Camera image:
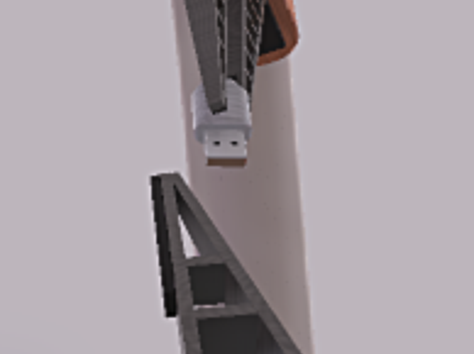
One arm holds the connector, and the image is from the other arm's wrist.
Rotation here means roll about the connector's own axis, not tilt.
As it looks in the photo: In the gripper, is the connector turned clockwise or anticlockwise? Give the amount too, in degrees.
28° clockwise
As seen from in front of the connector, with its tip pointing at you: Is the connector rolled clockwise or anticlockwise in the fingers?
Clockwise
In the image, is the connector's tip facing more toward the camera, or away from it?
Toward
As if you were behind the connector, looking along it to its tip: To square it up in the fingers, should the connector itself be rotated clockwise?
Yes
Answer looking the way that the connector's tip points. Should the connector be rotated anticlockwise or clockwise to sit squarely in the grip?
Clockwise
